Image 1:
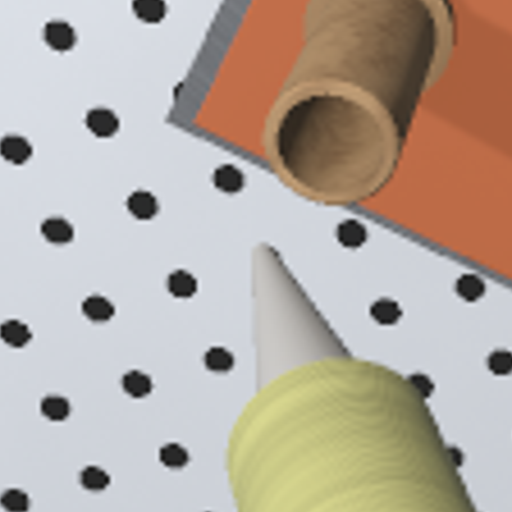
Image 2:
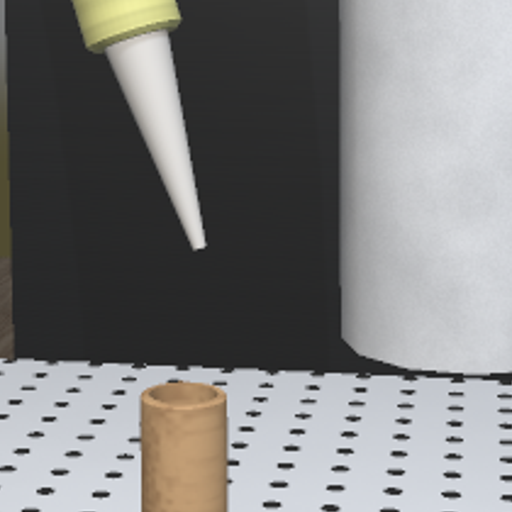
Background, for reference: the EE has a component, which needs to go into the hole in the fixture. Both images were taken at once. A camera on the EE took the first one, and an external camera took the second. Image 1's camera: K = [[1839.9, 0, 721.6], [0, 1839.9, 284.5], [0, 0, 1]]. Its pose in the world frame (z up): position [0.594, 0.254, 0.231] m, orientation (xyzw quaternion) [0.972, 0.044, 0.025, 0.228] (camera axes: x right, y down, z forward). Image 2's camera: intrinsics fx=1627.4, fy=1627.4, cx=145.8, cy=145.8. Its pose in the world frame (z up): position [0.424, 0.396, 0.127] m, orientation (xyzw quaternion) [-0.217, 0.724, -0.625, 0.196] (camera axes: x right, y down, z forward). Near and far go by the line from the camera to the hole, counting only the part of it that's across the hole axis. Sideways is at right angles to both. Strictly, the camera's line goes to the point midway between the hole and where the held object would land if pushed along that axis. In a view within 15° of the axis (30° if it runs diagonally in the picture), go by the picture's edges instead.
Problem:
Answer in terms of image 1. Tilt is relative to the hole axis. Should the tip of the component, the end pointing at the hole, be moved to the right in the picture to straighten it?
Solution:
Yes
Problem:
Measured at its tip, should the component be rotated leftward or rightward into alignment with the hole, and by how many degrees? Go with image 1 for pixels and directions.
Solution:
Rightward, 18°
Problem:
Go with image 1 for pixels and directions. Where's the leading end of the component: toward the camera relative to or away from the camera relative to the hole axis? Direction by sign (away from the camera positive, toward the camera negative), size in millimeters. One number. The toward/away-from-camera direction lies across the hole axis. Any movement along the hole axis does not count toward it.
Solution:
2.2
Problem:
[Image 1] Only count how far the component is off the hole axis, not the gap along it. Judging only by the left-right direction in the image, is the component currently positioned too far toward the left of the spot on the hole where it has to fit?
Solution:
Yes
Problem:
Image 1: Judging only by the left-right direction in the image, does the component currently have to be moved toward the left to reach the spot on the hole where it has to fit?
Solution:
No
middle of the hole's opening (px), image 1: (331, 145)
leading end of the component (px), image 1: (262, 253)
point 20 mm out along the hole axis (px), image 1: (297, 223)
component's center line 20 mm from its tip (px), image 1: (297, 351)
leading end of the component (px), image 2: (199, 248)
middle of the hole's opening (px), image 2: (183, 393)
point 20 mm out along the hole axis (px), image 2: (182, 275)
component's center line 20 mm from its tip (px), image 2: (163, 130)
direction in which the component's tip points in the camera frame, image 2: [0.29, 0.96, -0.04]
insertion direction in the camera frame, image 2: [0.01, 0.99, 0.14]
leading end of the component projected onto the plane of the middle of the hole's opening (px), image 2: (200, 394)
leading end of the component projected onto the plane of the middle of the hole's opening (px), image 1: (307, 154)
